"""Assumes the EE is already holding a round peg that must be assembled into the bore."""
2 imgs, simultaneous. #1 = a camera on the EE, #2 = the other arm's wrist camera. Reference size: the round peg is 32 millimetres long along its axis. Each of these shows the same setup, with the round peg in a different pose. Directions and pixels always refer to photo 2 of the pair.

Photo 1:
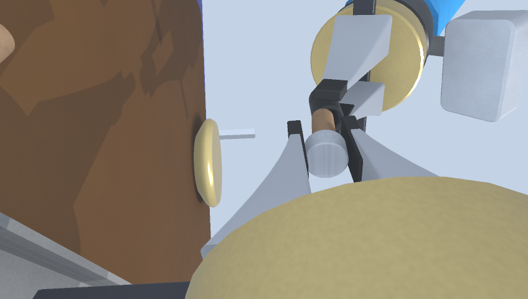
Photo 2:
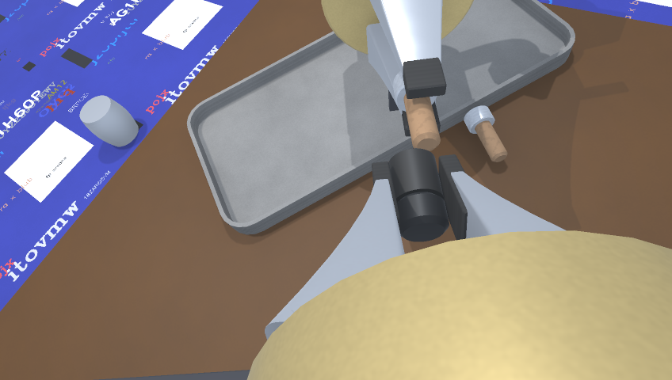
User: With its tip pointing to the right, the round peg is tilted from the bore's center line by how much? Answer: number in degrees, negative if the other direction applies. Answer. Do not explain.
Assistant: +1
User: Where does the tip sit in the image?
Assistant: [427, 145]
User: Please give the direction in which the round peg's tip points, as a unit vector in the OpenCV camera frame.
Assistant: [0.03, 0.80, -0.60]

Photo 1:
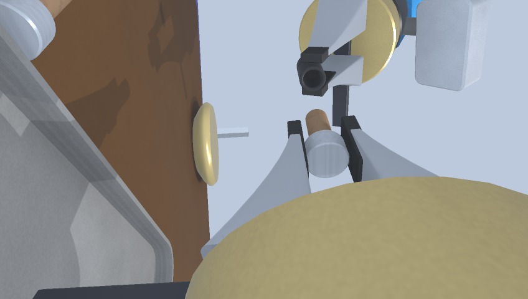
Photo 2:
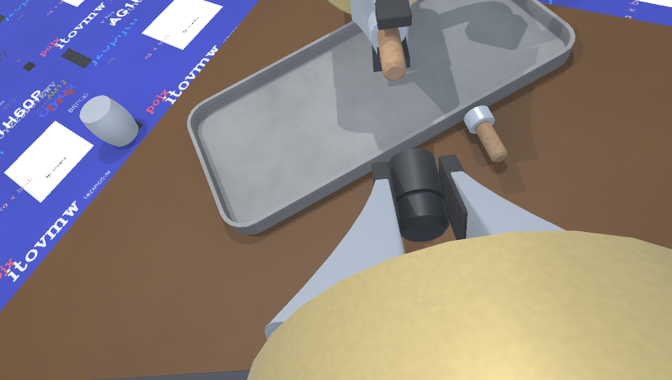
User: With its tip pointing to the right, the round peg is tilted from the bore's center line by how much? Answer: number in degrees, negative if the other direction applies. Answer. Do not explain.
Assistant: 0
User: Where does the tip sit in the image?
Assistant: [394, 73]
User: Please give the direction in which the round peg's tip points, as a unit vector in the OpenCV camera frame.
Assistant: [0.04, 0.84, -0.54]

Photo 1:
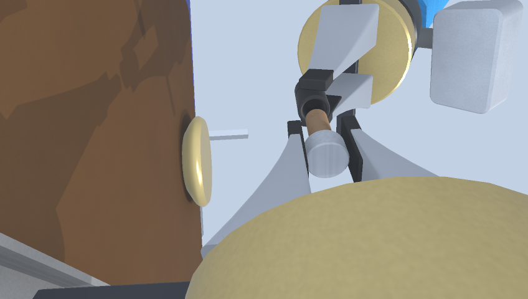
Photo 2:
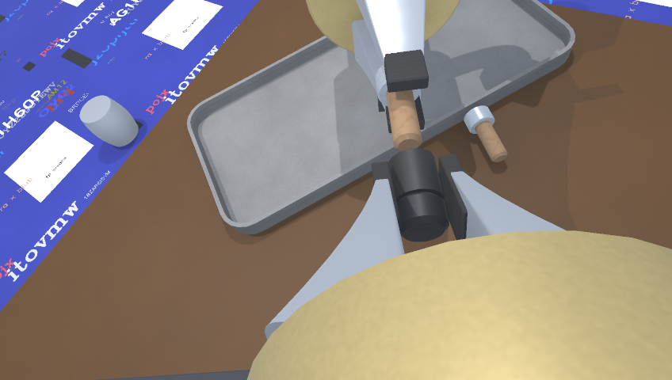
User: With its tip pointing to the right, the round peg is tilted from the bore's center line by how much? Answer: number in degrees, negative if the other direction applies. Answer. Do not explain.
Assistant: 0
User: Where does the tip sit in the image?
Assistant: [408, 145]
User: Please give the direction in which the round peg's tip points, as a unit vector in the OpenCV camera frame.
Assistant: [0.04, 0.84, -0.54]

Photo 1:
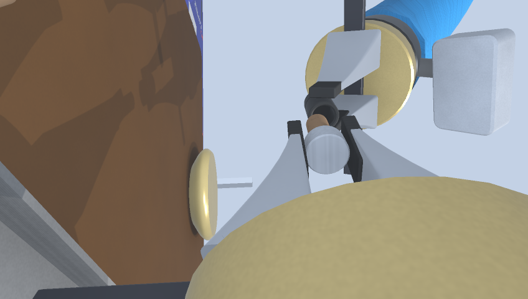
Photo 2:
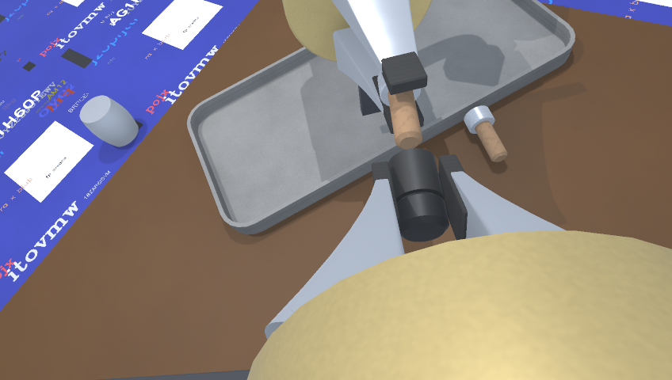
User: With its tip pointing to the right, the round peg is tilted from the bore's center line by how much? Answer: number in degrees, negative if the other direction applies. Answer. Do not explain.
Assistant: 0
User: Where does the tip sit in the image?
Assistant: [409, 143]
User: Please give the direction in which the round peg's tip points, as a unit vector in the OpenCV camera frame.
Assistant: [0.04, 0.84, -0.55]
